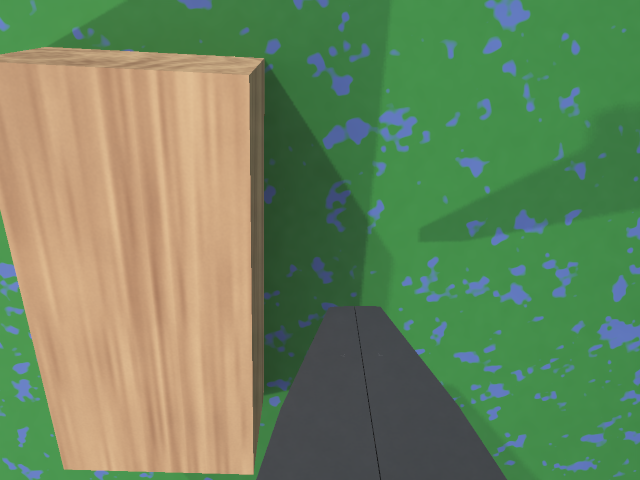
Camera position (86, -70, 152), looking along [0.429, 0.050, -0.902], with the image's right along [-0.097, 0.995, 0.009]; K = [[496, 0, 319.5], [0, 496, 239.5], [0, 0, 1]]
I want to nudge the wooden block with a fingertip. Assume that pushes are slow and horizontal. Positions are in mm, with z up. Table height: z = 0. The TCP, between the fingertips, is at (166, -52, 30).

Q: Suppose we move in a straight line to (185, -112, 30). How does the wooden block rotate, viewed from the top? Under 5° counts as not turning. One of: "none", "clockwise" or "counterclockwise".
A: clockwise
